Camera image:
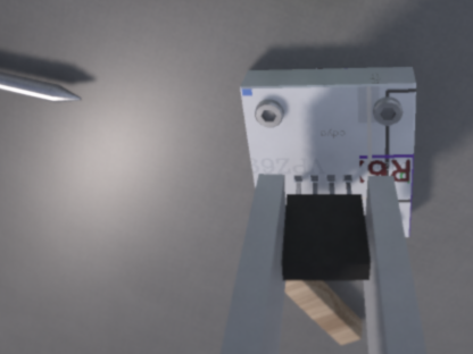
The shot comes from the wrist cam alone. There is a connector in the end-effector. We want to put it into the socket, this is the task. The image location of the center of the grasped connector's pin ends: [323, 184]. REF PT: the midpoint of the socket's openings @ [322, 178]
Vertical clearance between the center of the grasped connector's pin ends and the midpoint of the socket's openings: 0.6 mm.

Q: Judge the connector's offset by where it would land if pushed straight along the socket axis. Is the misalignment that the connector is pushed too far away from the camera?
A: Yes
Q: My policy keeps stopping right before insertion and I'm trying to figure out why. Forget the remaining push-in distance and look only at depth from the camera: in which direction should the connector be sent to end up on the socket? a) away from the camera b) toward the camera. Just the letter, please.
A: b
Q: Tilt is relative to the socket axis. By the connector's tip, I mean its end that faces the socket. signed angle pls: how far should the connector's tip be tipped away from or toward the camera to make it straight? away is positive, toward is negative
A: -3°
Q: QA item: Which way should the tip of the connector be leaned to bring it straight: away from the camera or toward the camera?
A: The tip should be leaned 3° toward the camera.
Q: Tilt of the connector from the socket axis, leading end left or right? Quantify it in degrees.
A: 4° left
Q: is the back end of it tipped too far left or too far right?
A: right
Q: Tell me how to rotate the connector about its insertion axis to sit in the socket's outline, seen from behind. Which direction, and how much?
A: Counterclockwise, 4 degrees
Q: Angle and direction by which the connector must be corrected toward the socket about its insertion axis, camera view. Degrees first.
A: 4° counterclockwise
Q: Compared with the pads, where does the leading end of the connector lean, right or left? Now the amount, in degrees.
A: 2° left
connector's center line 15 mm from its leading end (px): [324, 228]
